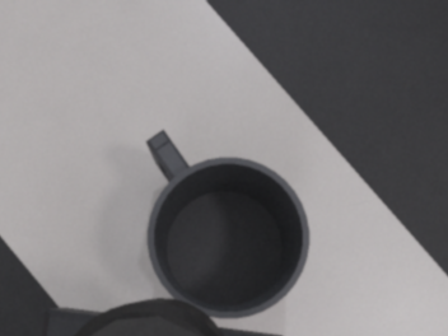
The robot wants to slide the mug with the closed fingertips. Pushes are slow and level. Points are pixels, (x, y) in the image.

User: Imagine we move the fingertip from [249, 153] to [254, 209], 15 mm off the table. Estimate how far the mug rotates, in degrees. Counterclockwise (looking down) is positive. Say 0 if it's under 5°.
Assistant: -13
